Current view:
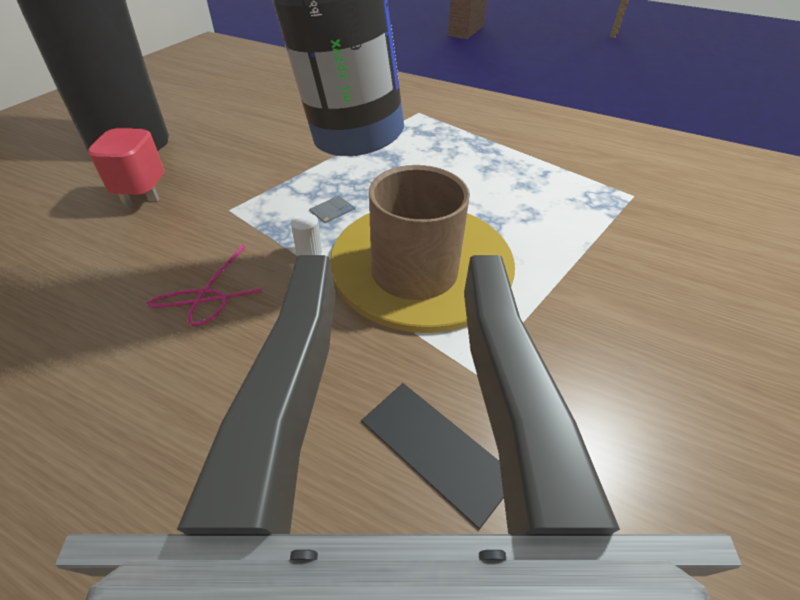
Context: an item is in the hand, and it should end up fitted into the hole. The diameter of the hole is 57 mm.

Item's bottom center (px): [359, 134]
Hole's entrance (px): [419, 190]
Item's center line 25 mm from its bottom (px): [350, 92]
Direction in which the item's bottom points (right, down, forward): [0.13, 0.69, 0.72]
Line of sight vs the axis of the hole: 57 degrees
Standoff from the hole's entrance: 0.0295 m
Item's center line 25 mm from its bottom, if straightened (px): [357, 92]
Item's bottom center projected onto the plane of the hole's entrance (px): [361, 176]
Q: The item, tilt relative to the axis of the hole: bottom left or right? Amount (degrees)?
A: 9 degrees right
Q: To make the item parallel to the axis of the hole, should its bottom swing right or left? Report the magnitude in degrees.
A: 9 degrees left
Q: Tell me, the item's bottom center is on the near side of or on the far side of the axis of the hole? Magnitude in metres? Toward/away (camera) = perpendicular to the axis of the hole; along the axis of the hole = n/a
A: 0.0152 m to the far side
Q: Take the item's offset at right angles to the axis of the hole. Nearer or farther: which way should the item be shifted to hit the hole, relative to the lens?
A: Nearer
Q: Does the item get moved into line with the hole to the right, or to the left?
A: right
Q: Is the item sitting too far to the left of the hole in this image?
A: Yes
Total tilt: 9 degrees
